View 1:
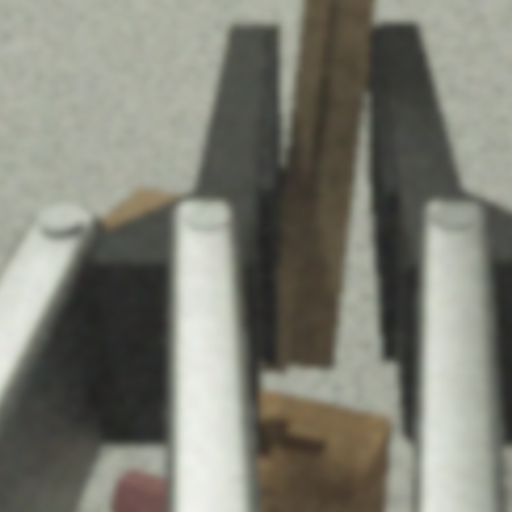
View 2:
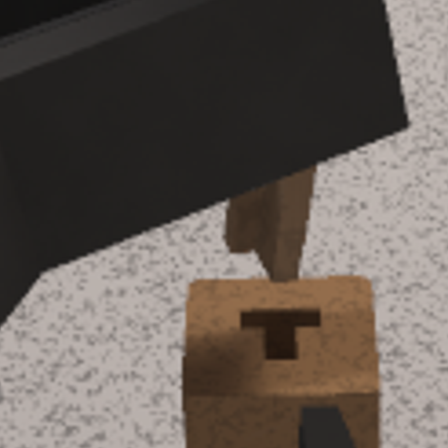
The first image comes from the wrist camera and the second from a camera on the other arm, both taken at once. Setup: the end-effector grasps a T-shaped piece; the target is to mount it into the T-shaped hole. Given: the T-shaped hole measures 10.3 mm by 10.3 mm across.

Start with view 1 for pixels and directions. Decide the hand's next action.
Swing the T-shaped piece's back end 3° left and 8° toward the camera, pivoting on its bottom. Turn it 18° clockwise, as seen from its back end. Shift the T-shaped piece 1 mm left and 1 mm away from the camera. Then guide it straight in.
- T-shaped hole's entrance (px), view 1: (288, 440)
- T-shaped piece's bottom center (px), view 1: (298, 364)
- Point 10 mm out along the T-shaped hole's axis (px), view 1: (292, 374)
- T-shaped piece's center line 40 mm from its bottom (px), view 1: (331, 76)
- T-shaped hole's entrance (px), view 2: (279, 333)
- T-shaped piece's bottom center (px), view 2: (271, 260)
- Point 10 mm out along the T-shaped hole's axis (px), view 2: (277, 268)
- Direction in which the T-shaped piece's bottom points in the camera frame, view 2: [-0.09, 0.82, 0.56]
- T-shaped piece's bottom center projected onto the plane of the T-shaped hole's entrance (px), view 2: (274, 338)
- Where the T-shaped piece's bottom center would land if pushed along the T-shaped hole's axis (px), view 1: (294, 444)
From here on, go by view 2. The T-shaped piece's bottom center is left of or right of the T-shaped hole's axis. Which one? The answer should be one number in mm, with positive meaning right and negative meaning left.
-1
